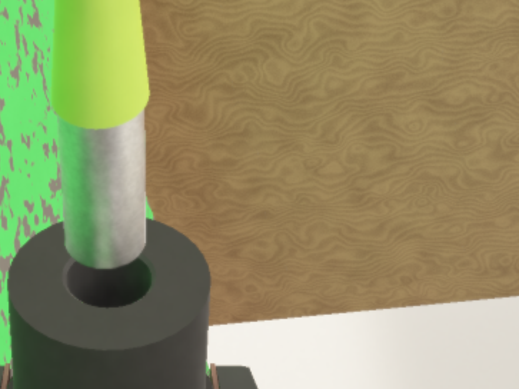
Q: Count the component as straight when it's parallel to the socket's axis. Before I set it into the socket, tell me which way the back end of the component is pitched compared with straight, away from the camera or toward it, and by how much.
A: Toward the camera by 2°

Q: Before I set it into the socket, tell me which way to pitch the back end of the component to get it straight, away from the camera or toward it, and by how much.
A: Away from the camera by 2°

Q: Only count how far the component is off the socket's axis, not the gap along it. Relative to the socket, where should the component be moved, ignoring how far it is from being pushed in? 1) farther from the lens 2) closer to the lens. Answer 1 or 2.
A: 1

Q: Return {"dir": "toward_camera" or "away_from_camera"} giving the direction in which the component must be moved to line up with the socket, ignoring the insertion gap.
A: {"dir": "away_from_camera"}

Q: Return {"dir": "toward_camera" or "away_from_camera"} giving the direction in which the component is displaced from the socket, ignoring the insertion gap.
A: {"dir": "toward_camera"}
